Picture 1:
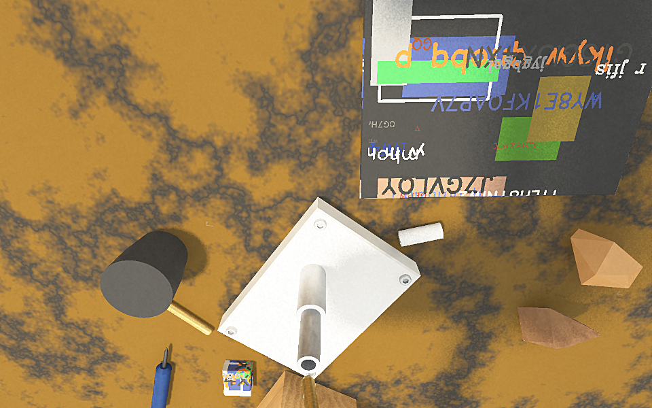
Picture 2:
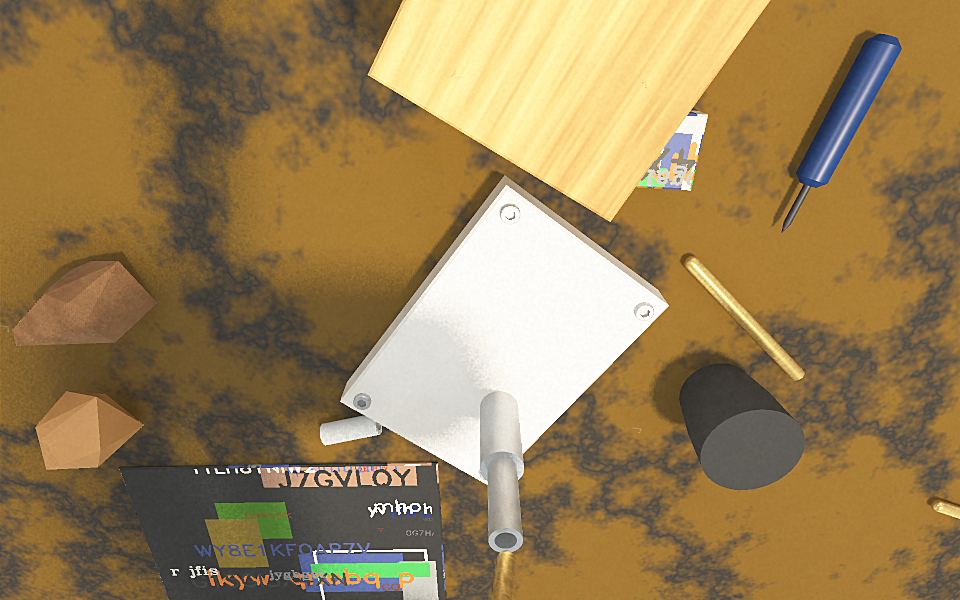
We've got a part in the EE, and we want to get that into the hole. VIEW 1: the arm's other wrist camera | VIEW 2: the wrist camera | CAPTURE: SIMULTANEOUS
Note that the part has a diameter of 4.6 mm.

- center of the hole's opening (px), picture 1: (308, 365)
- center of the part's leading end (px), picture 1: (307, 377)
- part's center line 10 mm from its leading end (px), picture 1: (311, 403)
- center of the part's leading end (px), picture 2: (507, 553)
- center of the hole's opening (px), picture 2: (505, 540)
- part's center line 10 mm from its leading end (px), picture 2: (502, 591)
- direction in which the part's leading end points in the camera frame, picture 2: [0.16, -0.44, 0.89]
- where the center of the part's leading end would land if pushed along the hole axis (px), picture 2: (506, 537)
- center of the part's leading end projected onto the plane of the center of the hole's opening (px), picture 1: (307, 366)

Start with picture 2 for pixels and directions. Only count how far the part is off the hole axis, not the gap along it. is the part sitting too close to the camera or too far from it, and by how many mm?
too close to the camera, 1 mm

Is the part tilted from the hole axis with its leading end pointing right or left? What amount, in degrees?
right, 9 degrees

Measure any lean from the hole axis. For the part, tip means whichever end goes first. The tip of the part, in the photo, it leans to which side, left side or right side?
right

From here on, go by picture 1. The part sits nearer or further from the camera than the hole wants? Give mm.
Further, 1 mm.

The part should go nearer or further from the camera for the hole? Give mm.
Nearer, 1 mm.

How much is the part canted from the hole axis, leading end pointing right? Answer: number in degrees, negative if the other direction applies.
-9

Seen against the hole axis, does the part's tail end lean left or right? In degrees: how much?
right, 9 degrees
